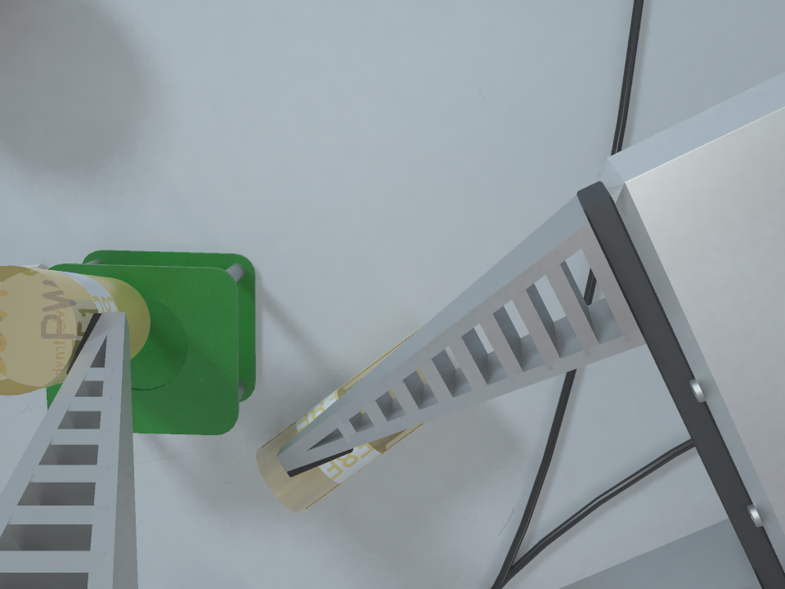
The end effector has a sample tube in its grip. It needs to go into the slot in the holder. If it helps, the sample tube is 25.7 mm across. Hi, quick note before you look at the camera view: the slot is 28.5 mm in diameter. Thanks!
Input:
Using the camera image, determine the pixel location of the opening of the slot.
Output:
(139, 344)

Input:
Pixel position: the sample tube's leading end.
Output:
(104, 322)

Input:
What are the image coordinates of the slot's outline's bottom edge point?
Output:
(142, 390)

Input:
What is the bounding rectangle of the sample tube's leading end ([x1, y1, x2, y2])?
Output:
[63, 282, 146, 362]

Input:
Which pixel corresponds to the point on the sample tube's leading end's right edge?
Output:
(146, 322)

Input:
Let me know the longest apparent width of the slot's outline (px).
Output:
98 px

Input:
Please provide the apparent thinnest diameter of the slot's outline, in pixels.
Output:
91 px

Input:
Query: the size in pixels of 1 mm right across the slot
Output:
3.4

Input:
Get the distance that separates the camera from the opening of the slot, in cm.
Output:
24.0 cm

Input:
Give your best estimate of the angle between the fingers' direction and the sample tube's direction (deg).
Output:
39°

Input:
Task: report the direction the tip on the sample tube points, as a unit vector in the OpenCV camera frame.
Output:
[-0.08, 0.01, 1.00]

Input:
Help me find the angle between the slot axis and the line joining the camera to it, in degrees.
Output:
23°

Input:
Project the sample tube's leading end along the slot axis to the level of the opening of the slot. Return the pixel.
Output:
(112, 317)

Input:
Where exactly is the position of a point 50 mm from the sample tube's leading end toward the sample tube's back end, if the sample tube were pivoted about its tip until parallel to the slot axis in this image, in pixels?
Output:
(24, 372)

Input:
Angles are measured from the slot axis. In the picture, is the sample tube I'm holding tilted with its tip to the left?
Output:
Yes

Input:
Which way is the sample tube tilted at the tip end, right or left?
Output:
Left

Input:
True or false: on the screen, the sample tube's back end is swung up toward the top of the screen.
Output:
True

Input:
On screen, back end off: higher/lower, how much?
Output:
Higher, 11°

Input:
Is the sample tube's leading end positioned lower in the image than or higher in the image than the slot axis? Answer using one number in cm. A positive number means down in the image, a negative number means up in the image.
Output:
-0.80

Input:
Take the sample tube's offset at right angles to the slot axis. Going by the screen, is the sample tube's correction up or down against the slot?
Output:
The correction is down on the screen.
